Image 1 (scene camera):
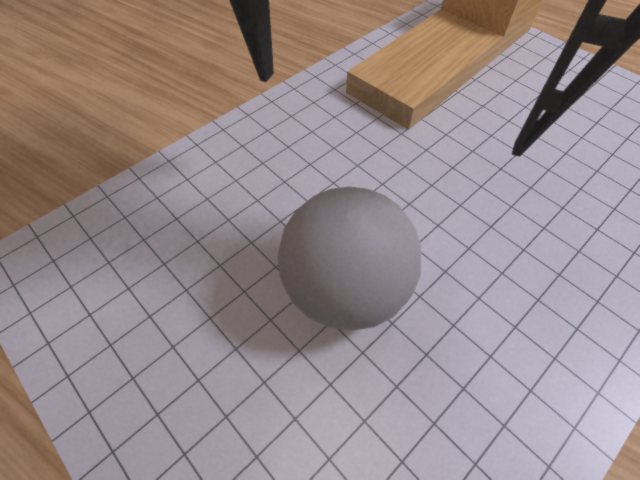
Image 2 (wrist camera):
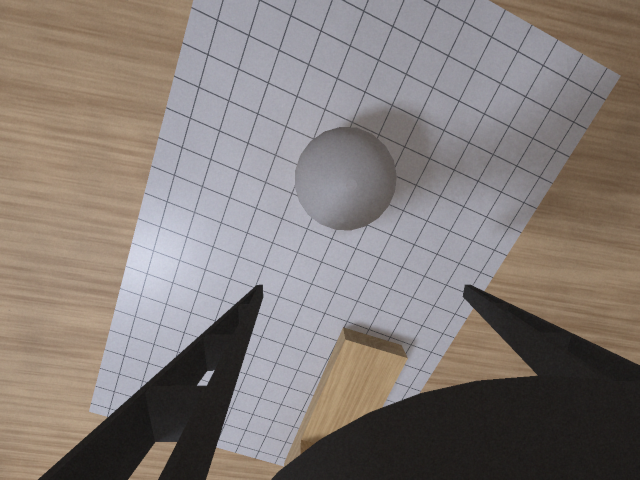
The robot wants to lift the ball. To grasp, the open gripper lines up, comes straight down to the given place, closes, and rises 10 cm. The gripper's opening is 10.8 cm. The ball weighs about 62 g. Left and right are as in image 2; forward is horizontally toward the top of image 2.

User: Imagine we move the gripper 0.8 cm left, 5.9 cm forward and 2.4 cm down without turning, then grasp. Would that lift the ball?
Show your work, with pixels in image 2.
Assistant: Open fingertips: (250, 174) and (442, 176)
Their height above the table: 3.5 cm
Way in: clear.
The fingers overlap it by 2.3 cm from their tips.
Width at the pads: 5.5 cm
Once gripped, the pads press on it about 10° from head-on.
Weight: about 62 g
Center of mass: (344, 180), 0.3 cm horizontally from the middle of where it's gripped
The pads can hold that.
Answer: Yes.

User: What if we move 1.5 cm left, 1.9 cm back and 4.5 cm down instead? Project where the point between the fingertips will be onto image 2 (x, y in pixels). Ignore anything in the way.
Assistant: (330, 286)

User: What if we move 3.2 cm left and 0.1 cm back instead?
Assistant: (304, 293)

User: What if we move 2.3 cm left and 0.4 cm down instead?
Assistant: (322, 287)

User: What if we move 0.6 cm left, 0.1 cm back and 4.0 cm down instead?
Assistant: (344, 264)

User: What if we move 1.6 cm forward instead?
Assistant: (365, 262)

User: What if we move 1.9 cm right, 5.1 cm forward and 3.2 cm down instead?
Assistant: (391, 187)
